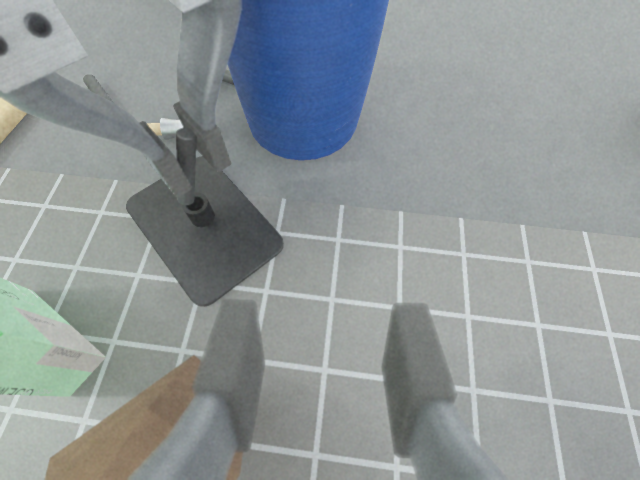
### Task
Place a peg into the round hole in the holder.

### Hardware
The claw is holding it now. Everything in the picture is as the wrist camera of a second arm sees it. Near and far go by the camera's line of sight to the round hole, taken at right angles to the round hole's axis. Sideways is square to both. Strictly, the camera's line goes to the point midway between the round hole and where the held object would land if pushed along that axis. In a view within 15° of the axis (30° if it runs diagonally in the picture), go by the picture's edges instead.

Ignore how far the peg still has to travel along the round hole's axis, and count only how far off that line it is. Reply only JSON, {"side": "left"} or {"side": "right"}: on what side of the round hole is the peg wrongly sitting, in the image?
{"side": "left"}

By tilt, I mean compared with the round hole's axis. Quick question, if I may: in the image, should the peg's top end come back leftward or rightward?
It should come back 21° leftward.
